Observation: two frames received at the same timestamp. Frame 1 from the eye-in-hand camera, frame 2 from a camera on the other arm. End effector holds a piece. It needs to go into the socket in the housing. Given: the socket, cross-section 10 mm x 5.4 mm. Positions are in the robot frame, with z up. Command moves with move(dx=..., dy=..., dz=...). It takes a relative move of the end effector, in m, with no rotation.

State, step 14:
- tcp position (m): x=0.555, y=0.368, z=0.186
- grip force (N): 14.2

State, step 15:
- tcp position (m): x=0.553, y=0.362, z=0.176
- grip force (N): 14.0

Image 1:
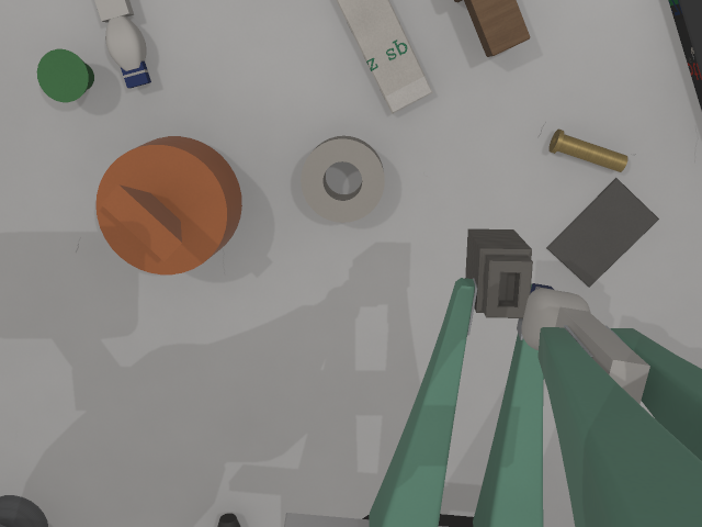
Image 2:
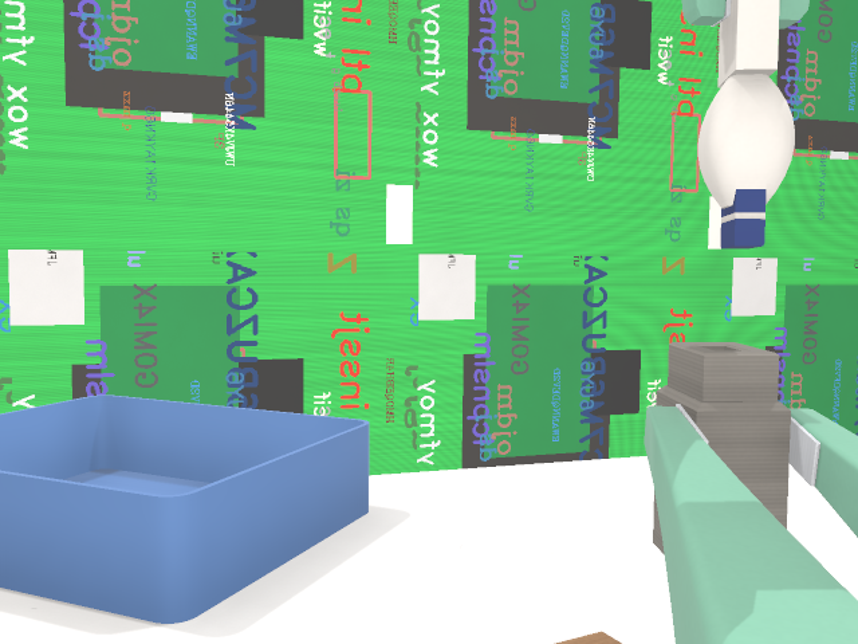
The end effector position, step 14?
x=0.555, y=0.368, z=0.186
